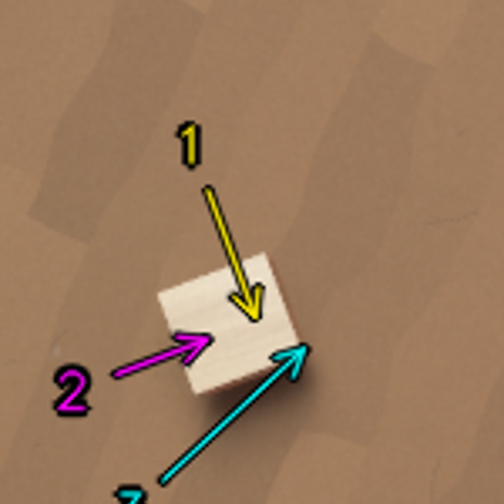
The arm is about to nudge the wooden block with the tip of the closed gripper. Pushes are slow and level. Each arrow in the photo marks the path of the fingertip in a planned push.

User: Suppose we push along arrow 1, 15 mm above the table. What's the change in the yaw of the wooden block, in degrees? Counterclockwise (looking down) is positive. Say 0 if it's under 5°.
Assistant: -36
